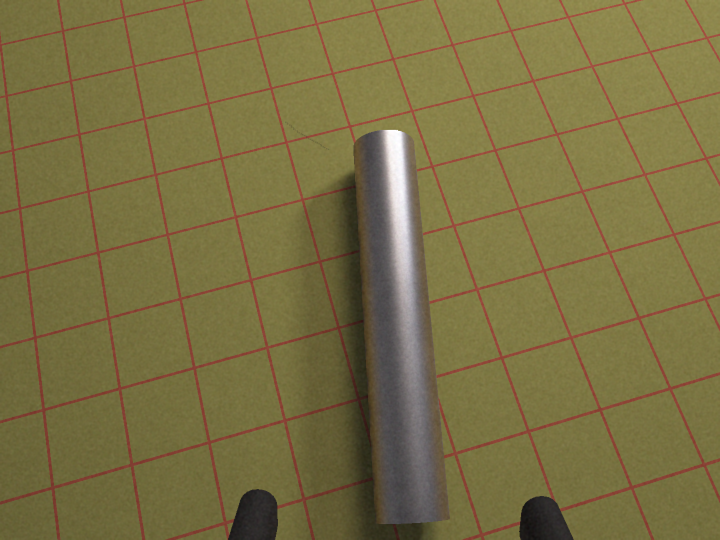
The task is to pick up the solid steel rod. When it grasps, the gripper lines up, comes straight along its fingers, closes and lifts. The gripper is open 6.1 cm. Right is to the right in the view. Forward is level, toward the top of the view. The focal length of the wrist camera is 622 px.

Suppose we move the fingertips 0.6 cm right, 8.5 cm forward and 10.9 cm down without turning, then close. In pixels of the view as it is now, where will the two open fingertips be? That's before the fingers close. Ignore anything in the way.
[328, 304] and [459, 307]

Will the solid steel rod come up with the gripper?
Yes

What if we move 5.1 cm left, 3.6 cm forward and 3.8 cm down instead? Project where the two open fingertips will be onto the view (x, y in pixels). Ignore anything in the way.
[144, 390] and [328, 394]

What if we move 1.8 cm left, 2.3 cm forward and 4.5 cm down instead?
[243, 433] and [425, 437]

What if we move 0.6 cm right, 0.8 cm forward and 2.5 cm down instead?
[310, 477] and [516, 482]

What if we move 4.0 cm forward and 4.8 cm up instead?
[257, 310] and [559, 317]

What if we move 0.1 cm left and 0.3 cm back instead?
[273, 522] and [514, 528]

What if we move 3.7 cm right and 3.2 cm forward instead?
[420, 386] and [646, 391]

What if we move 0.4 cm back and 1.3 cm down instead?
[283, 523] and [508, 528]
